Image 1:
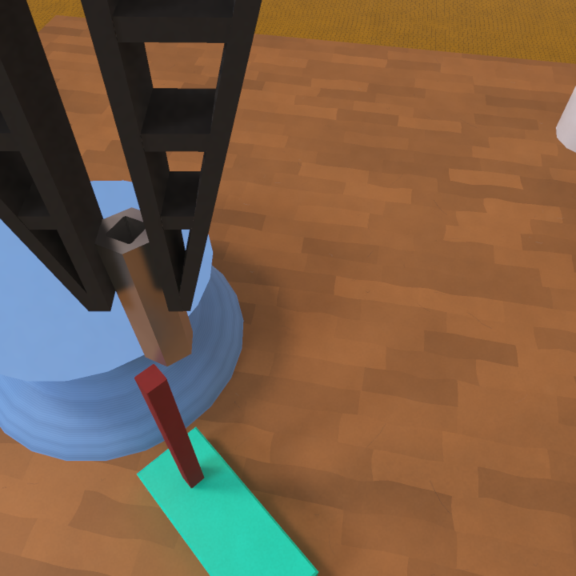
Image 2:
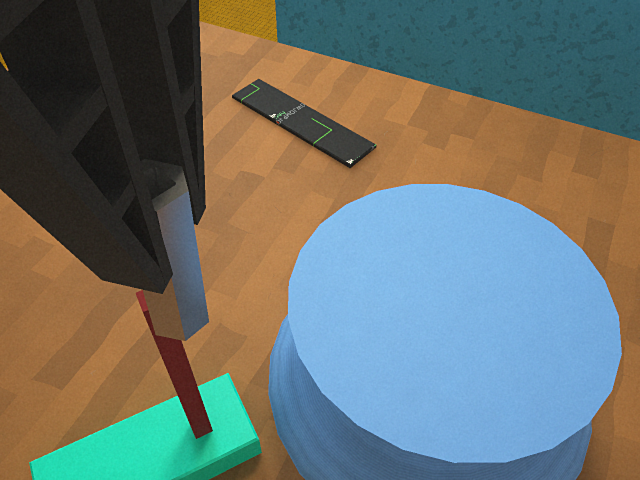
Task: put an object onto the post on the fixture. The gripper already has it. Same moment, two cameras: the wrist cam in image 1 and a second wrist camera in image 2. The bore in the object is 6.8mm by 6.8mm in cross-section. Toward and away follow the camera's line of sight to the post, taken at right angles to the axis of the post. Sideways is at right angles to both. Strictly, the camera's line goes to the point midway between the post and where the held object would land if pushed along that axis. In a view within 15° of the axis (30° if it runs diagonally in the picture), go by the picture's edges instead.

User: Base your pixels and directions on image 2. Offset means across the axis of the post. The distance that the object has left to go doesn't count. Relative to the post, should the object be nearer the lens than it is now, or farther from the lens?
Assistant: Farther
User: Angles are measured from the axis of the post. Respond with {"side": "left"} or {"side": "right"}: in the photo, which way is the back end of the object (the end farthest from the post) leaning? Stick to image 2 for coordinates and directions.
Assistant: {"side": "right"}
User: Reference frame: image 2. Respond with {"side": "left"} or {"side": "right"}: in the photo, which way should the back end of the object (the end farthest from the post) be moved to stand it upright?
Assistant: {"side": "left"}
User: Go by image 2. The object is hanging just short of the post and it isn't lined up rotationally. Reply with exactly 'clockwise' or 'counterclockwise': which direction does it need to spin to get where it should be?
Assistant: clockwise
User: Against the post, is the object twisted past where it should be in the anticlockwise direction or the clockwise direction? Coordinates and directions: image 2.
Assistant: anticlockwise
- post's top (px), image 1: (150, 378)
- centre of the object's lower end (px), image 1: (169, 344)
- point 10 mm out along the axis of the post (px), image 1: (142, 359)
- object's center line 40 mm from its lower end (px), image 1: (130, 239)
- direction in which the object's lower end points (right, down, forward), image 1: [0.03, 0.65, 0.76]
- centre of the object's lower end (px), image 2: (180, 316)
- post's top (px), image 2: (151, 297)
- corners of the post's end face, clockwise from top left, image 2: (135, 292), (160, 283), (168, 302), (142, 312)
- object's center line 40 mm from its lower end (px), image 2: (153, 195)
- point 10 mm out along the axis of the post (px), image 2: (142, 272)
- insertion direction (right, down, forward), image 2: [0.00, 0.64, 0.77]
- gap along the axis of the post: 1.2 mm
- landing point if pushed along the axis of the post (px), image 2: (181, 319)
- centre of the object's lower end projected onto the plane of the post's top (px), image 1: (170, 347)
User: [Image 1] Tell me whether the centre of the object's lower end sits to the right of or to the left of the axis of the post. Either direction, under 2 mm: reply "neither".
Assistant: right
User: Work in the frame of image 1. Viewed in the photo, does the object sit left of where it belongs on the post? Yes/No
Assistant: No
